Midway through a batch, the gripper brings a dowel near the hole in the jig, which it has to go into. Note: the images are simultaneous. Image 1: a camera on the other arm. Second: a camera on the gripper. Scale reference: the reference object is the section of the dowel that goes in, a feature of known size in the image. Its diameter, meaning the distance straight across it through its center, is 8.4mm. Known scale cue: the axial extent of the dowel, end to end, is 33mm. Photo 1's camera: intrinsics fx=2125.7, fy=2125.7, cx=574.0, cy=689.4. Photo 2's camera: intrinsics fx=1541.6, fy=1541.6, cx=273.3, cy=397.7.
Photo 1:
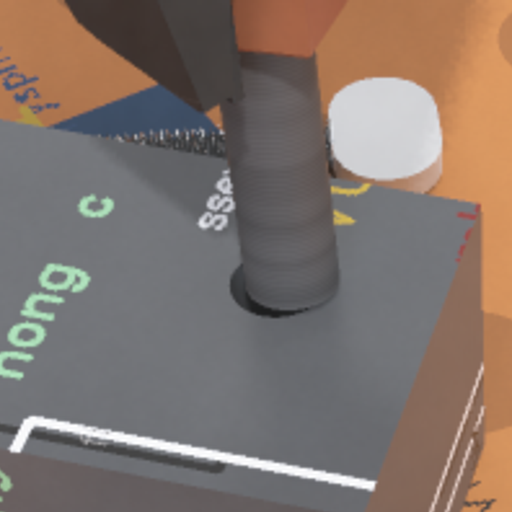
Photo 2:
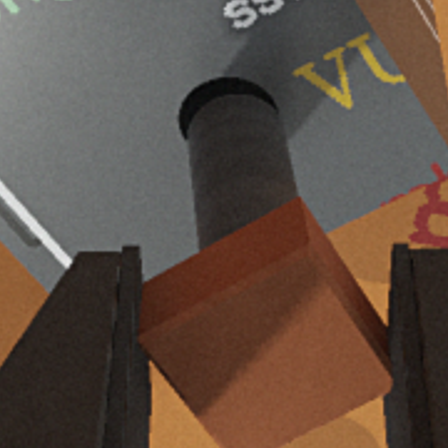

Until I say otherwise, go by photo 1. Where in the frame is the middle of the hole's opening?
[278, 283]

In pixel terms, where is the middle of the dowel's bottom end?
[293, 282]

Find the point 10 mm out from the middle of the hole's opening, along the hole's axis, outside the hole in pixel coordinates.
[267, 196]

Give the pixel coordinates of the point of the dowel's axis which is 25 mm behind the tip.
[260, 23]

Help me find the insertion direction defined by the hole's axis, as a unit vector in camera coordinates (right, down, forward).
[-0.03, 0.58, 0.81]

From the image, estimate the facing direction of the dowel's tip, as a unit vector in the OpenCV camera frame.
[0.01, 0.69, 0.72]

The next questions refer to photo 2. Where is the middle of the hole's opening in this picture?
[228, 120]

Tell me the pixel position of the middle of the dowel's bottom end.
[236, 139]

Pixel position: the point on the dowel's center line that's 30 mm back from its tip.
[268, 338]

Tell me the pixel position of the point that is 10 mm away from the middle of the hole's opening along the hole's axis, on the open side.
[228, 190]

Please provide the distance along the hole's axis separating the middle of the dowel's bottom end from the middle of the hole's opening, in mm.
0.7 mm

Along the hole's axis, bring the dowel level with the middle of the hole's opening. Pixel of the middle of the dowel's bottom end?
[236, 134]

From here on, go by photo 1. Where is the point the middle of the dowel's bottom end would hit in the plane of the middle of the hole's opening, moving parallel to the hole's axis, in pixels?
[293, 288]

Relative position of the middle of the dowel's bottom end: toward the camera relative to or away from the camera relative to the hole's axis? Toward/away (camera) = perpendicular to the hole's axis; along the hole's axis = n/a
toward

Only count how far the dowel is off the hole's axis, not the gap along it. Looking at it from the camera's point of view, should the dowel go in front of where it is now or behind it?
behind

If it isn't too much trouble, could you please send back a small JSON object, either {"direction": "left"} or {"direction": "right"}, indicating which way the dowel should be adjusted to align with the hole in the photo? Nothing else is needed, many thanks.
{"direction": "left"}

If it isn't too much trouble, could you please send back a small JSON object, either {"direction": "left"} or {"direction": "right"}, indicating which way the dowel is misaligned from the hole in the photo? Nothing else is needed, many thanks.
{"direction": "right"}

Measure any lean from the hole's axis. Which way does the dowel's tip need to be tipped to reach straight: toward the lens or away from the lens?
Away from the lens, by 8.4°.

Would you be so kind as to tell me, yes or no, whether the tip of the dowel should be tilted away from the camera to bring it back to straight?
Yes

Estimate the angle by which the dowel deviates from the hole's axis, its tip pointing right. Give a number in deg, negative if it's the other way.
0.7
